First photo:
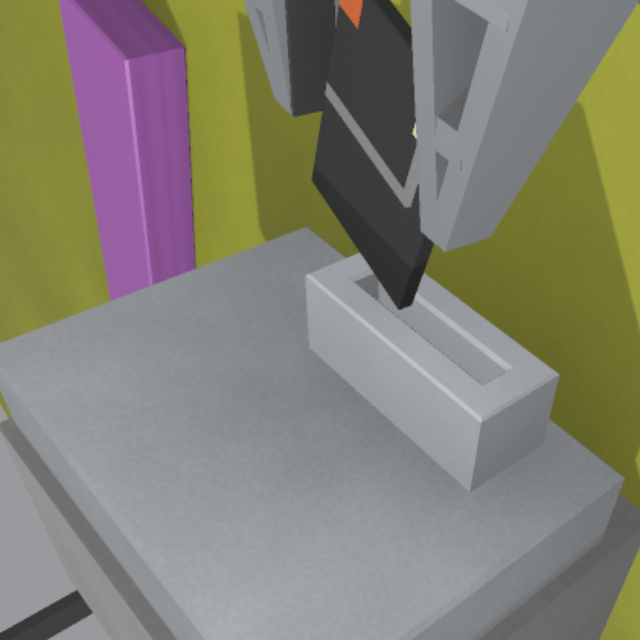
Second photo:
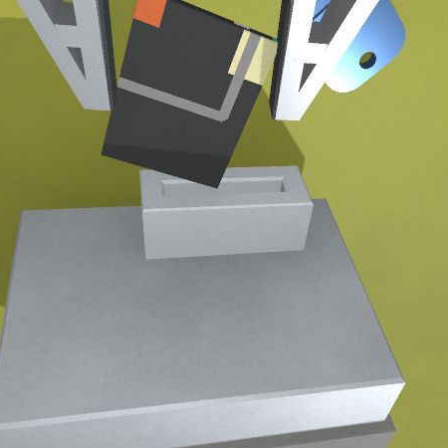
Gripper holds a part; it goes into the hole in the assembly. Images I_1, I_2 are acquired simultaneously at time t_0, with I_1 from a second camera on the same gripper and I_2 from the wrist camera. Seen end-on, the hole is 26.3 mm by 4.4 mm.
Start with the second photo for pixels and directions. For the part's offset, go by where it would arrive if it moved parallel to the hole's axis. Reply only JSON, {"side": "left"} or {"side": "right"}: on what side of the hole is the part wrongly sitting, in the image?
{"side": "left"}
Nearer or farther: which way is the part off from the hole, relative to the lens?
Nearer
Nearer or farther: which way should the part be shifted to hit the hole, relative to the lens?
Farther
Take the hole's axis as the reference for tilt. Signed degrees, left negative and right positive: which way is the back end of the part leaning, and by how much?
+17°
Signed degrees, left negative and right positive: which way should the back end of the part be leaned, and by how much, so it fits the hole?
-17°
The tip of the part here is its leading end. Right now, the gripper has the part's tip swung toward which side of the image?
Left
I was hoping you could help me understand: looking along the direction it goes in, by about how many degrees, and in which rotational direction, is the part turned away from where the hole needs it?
7° clockwise
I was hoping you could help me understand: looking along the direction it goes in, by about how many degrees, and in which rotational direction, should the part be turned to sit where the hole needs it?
7° counterclockwise
